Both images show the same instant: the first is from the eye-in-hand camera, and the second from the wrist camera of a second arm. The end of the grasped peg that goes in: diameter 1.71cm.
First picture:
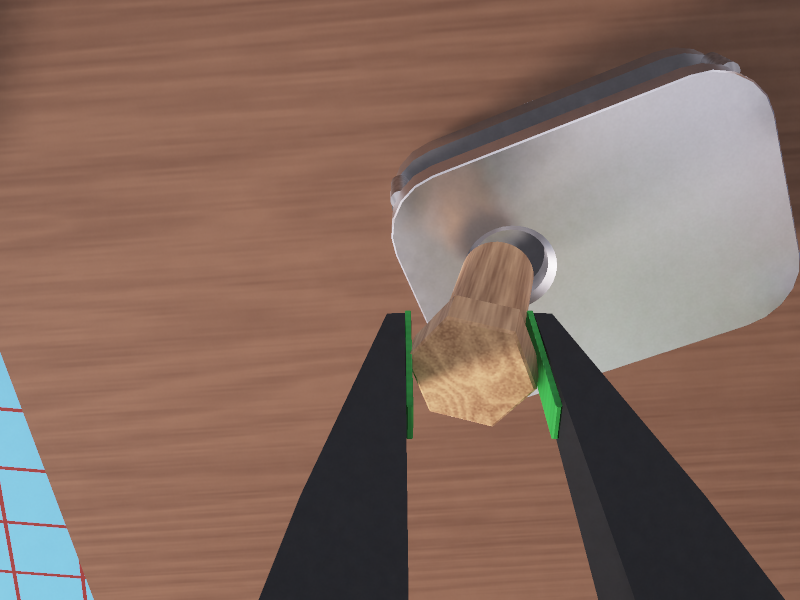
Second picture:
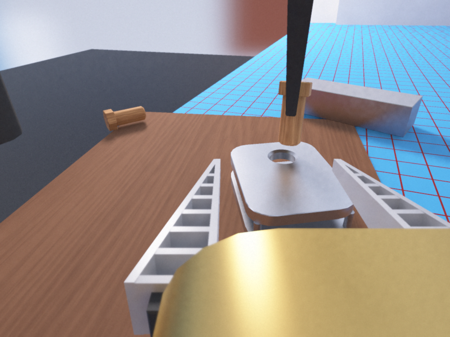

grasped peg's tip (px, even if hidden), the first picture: (498, 271)
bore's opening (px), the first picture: (510, 268)
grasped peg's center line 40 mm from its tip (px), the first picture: (475, 356)
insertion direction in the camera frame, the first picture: [0.00, -0.47, 0.88]
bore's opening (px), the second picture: (282, 156)
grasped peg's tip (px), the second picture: (288, 143)
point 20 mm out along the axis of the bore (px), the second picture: (284, 132)
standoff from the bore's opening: 9 mm
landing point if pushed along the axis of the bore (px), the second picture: (287, 154)
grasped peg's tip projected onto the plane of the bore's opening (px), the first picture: (494, 255)

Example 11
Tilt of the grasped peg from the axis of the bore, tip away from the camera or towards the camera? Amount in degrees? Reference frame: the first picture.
away, 5 deg

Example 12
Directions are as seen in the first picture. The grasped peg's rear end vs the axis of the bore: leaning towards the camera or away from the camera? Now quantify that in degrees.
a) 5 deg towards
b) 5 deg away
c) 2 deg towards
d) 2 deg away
a

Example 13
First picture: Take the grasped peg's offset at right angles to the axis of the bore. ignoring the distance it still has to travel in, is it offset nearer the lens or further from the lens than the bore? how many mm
nearer the lens, 5 mm

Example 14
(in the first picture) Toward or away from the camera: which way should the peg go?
Away from the camera

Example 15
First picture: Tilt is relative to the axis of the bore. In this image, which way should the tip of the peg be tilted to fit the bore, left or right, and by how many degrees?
Left, 12 degrees

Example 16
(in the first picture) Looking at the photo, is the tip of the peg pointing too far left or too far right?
It's pointing too far right.

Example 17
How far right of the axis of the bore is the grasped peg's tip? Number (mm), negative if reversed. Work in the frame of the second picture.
+4

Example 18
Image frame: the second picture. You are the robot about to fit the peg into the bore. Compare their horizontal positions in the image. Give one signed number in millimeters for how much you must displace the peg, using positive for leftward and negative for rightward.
+4 mm
